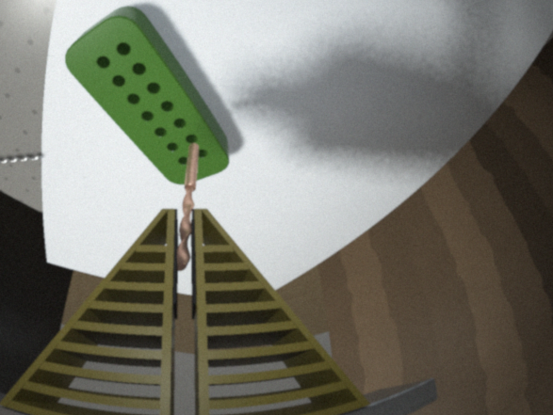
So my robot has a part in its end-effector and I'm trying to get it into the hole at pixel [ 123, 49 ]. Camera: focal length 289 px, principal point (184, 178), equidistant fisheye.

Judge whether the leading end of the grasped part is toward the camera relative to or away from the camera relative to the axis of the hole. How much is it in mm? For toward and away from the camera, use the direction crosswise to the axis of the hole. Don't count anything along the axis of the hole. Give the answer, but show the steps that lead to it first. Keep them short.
Leading end at (194, 146), hole at (123, 49)
Gap along the axis ≈ 13.9 mm
Pushed straight in, it lands at (194, 124)
Its miss has a component of 59.9 px away from the camera
Scale that way ≈ 2.28 px/mm
Offset = 59.9 / 2.28 = 26.3 mm
So: away, 26.3 mm

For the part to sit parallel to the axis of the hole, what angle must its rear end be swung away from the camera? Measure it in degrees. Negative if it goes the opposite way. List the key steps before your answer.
Leading end at (194, 146)
50 mm back along its center line: (182, 261)
If it were straight, that would be at (189, 275)
The difference has a component of 11.9 px toward the camera
At about 1.81 px/mm, that's 11.9 / 1.81 = 6.6 mm
Its rear end leans asin(6.6 / 50) = 8° that way, so its leading end points away from the camera
So: +8

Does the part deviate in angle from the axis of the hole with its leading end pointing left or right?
right
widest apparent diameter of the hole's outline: 14 px
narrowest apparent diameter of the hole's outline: 12 px
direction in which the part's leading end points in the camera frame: [0.08, -0.63, 0.77]
